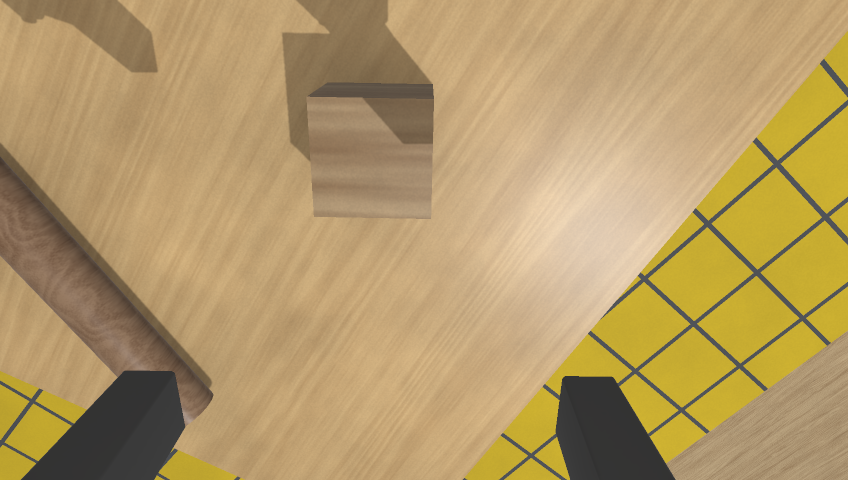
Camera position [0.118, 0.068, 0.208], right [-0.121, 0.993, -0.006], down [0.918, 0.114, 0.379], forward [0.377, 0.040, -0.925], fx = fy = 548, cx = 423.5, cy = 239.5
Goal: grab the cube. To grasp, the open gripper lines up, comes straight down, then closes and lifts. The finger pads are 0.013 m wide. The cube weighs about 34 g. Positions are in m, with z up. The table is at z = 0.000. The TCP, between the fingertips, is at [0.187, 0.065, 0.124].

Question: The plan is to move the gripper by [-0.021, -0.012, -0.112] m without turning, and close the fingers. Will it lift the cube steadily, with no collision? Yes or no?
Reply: Yes

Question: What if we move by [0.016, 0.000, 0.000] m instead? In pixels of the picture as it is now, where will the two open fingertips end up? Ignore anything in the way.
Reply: [184, 466] and [541, 470]

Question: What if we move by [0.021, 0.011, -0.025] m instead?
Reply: [272, 410] and [562, 414]

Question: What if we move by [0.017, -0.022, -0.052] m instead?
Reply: [179, 324] and [428, 327]

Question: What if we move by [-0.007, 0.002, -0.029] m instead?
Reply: [237, 296] and [544, 300]

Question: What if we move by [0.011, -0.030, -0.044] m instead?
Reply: [136, 315] and [401, 318]

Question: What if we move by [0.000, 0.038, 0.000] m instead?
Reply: [383, 421] and [756, 426]
